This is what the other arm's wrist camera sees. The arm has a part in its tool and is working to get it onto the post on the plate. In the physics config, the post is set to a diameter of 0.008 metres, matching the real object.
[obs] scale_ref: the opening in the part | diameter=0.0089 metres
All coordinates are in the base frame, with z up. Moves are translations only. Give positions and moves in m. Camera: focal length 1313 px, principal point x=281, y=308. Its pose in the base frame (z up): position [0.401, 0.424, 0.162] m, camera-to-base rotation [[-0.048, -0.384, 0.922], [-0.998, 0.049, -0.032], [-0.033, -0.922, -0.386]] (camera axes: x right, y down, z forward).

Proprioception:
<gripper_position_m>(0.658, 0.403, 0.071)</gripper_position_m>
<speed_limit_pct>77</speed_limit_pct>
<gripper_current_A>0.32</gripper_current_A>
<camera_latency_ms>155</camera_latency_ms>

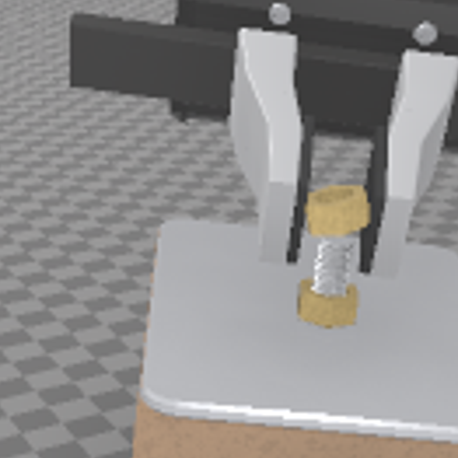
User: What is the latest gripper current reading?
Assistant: 0.32 A
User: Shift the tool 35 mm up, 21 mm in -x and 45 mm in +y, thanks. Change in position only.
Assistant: (-0.021, 0.045, 0.035)
